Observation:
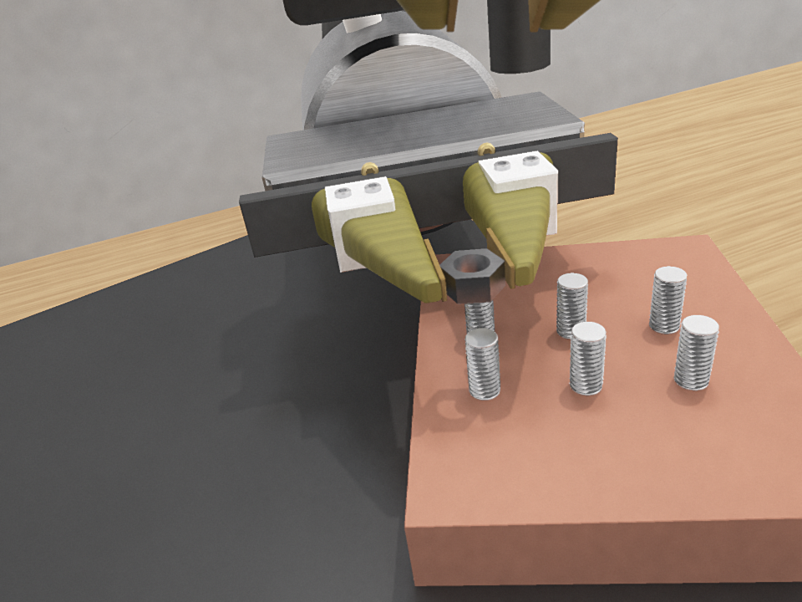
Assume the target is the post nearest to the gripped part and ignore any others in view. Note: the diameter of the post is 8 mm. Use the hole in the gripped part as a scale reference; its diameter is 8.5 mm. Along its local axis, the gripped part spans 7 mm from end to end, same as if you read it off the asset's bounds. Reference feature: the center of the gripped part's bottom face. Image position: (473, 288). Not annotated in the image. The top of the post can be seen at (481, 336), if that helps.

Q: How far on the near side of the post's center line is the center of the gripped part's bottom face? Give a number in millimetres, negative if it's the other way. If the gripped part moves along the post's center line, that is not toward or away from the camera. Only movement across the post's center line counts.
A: -3

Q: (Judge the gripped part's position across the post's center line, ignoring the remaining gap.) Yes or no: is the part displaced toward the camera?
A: No
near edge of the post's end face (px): (482, 346)
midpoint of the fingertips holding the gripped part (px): (478, 284)
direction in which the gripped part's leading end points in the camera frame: [0.12, 0.84, 0.53]
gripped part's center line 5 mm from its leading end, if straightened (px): (472, 270)
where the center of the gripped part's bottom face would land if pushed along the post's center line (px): (476, 329)
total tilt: 0.0°
